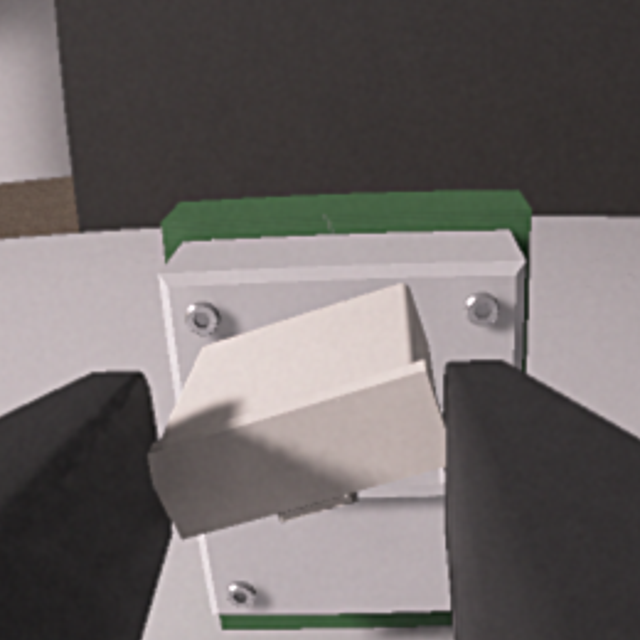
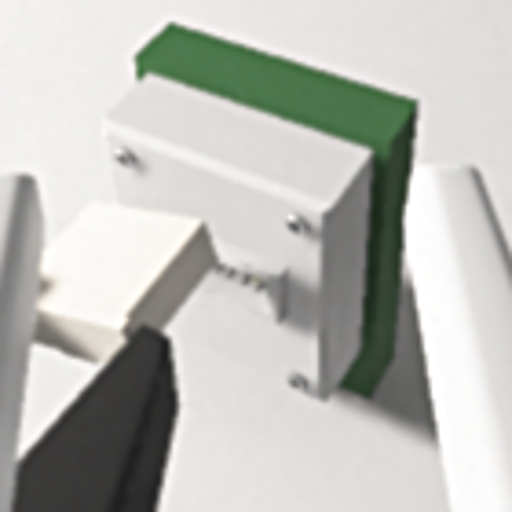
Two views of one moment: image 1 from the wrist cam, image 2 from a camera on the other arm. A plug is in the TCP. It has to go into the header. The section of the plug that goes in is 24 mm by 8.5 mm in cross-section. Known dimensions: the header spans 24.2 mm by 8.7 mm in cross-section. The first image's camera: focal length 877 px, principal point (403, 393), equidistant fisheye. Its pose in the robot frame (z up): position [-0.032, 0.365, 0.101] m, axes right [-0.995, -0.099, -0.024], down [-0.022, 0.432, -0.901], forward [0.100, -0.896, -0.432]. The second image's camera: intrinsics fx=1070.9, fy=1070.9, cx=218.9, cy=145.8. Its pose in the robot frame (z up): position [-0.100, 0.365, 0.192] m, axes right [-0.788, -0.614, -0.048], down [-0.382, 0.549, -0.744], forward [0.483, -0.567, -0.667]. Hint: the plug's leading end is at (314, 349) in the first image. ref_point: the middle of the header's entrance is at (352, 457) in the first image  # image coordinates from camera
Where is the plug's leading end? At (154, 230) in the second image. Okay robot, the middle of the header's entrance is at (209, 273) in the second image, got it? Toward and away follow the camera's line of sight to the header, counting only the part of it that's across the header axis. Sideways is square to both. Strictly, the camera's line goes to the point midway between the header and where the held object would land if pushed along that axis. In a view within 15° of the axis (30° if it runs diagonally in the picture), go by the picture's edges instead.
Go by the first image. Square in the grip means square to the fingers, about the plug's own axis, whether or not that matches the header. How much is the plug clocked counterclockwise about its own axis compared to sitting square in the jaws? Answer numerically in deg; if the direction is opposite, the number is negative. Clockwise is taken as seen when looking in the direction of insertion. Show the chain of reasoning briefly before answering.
Across its leading end, its midline runs from (213, 380) to (419, 316)
Square in the fingers, that would run from (206, 353) to (424, 345)
So it's rolled about 16° counterclockwise
Answer: 16
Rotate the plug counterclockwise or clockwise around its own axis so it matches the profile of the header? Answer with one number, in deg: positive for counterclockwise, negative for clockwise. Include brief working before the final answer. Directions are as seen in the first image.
Across its leading end, its midline runs from (213, 380) to (419, 316)
Matched to the header, that would run from (206, 353) to (424, 345)
So it's rolled about 16° counterclockwise
Answer: -16
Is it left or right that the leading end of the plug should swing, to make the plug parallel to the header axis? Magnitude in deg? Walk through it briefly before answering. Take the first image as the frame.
Leading end at (314, 349)
20 mm back along its center line: (299, 436)
If it were straight, that would be at (297, 436)
The difference has a component of 1.6 px right
At about 11.34 px/mm, that's 1.6 / 11.34 = 0.1 mm
Its tail end leans asin(0.1 / 20) = 0° that way
Answer: 0°
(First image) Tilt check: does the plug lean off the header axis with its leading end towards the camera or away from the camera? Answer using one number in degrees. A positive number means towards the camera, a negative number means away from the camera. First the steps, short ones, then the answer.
Leading end at (314, 349)
20 mm back along its center line: (299, 436)
If it were straight, that would be at (297, 436)
The difference has a component of 0.7 px towards the camera
At about 9.96 px/mm, that's 0.7 / 9.96 = 0.1 mm
Its tail end leans asin(0.1 / 20) = 0° that way
Answer: 0
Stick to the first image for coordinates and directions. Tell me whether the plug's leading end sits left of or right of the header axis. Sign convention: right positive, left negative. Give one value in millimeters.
-5.9
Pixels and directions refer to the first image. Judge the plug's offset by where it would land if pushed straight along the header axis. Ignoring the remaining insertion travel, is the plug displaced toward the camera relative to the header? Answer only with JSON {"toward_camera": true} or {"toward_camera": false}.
{"toward_camera": true}
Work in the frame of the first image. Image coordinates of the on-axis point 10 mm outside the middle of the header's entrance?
(349, 499)
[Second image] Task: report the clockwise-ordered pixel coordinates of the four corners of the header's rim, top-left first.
(151, 233), (267, 282), (268, 314), (156, 265)
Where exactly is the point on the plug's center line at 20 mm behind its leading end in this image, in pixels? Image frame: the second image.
(82, 314)
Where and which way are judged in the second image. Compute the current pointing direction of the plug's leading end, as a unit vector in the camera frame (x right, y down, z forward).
[0.51, -0.59, 0.63]
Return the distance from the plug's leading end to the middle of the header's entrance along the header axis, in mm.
10.6 mm
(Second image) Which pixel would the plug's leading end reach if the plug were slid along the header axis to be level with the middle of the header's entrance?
(189, 190)
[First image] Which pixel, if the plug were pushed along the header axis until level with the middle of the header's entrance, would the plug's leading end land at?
(320, 314)
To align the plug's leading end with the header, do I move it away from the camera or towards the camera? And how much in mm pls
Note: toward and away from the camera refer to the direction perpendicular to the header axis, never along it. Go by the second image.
away, 15.9 mm
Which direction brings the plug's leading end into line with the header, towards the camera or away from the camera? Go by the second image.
away
